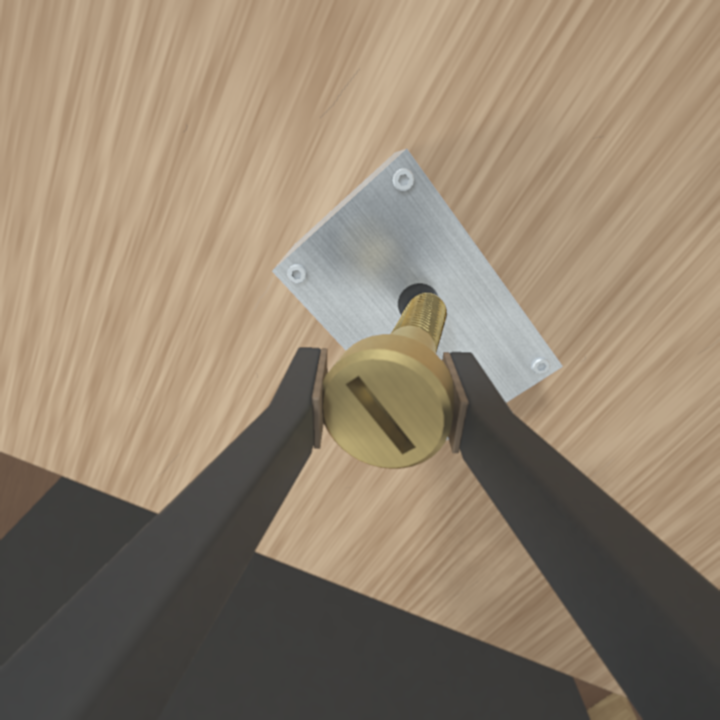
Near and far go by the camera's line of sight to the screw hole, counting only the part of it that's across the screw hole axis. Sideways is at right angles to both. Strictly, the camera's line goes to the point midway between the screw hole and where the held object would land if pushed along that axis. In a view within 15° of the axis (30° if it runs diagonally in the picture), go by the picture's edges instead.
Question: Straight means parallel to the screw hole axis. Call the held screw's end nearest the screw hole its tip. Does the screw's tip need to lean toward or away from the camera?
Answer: It needs to lean toward the camera.

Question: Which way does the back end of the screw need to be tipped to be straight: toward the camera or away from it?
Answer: The back end needs to be tipped away from the camera.

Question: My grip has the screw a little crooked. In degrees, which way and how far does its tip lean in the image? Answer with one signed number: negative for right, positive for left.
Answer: -12.9°

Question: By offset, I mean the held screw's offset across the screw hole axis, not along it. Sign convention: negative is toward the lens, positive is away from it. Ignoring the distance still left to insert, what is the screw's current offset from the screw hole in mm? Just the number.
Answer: 0.8

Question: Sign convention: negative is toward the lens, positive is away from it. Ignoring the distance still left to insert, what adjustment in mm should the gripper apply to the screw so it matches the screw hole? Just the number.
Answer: -0.8

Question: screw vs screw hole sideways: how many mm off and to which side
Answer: 1.5 mm, right

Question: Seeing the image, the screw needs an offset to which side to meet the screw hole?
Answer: The left

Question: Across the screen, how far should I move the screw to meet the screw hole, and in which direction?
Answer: 1.5 mm to the left
